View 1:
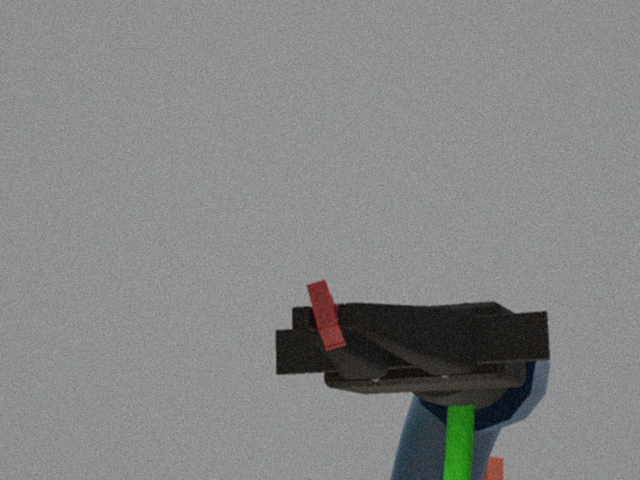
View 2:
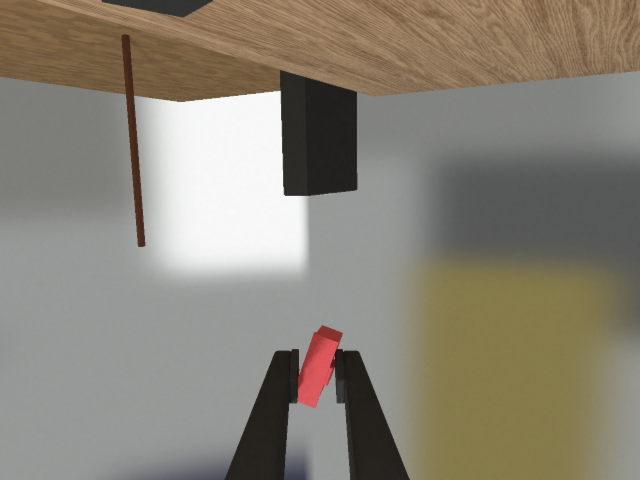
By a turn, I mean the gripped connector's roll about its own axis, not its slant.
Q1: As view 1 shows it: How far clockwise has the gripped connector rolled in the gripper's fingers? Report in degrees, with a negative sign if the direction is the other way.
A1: -19
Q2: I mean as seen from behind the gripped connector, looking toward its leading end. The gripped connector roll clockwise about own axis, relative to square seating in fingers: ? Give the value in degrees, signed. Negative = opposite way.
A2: 19
